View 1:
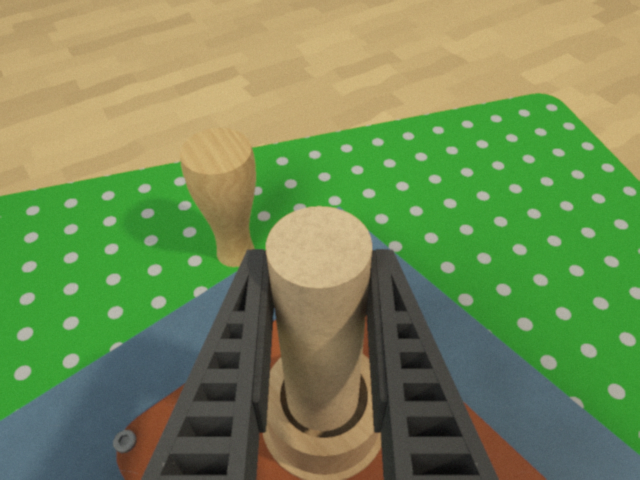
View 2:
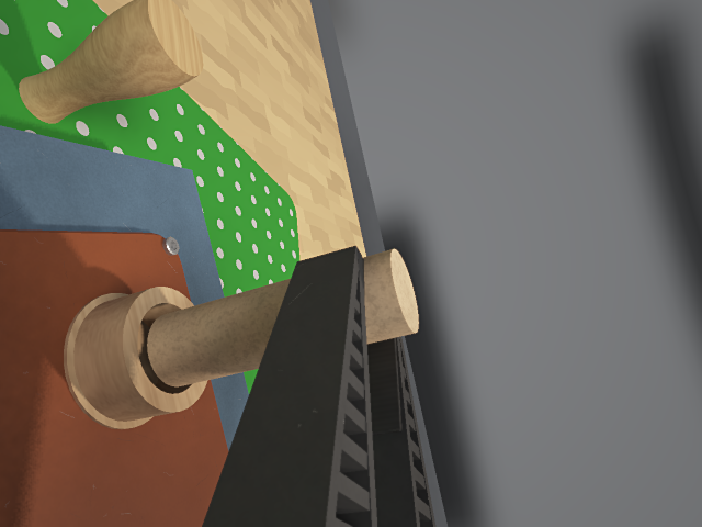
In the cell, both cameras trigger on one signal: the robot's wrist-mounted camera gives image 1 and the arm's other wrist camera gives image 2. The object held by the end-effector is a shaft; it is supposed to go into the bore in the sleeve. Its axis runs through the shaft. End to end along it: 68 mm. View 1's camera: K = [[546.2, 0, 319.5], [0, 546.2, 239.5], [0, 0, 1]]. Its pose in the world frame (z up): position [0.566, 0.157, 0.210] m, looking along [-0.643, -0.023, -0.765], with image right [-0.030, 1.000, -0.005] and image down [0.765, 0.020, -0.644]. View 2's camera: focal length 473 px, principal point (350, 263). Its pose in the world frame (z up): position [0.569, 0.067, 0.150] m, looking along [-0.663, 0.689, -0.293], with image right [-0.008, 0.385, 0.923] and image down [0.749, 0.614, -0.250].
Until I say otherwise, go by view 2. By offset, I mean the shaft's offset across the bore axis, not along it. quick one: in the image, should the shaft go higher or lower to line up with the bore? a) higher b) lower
a
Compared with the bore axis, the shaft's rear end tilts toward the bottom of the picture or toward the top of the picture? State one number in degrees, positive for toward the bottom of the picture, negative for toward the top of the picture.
-1
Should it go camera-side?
No.
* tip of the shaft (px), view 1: (322, 395)
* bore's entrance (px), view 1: (324, 394)
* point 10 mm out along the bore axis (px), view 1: (324, 378)
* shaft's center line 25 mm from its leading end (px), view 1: (321, 353)
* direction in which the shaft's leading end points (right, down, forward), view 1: [0.01, 0.65, 0.76]
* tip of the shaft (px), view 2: (174, 349)
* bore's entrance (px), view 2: (172, 347)
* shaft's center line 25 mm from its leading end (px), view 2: (250, 330)
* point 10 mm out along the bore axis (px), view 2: (201, 340)
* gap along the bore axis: 2 mm
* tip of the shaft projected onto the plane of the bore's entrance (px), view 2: (169, 350)
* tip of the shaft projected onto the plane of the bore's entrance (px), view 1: (322, 398)
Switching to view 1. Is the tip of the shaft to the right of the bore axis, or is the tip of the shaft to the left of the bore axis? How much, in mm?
0 mm
